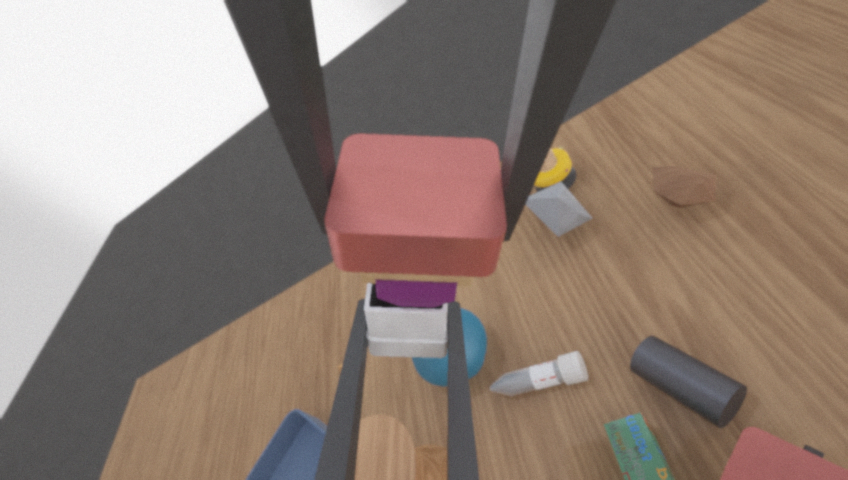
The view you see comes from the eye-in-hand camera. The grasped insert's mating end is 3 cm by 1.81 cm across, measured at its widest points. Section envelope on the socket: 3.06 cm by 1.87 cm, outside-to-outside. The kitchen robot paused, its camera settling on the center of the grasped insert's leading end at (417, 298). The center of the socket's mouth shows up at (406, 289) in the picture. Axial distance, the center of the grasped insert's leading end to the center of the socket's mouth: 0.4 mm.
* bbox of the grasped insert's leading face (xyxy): [399, 288, 434, 307]
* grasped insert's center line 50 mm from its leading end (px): (417, 216)
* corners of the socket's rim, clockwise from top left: (373, 270), (443, 272), (442, 309), (368, 307)
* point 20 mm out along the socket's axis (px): (405, 260)
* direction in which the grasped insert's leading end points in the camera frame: [-0.02, 0.64, 0.77]
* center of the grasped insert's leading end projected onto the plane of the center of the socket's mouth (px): (417, 298)
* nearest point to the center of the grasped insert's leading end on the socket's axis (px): (406, 289)

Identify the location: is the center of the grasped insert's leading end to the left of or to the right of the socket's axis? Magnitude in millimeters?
right, 4.0 mm

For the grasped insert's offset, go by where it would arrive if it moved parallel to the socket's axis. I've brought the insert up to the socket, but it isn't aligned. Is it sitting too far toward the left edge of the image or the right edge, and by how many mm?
The right edge, 4.0 mm

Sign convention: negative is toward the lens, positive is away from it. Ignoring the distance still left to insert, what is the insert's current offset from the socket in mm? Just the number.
-4.8

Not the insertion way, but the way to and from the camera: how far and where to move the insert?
4.8 mm farther from the camera

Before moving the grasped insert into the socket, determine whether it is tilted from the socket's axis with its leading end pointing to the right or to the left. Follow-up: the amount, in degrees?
left, 1 deg

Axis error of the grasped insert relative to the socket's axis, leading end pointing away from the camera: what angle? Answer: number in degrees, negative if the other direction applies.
1

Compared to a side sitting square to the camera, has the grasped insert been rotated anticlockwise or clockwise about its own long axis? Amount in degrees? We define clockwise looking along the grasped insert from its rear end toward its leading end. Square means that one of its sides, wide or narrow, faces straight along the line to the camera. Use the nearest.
clockwise, 2 deg

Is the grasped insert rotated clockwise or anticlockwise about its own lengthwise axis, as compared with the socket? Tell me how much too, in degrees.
0 deg
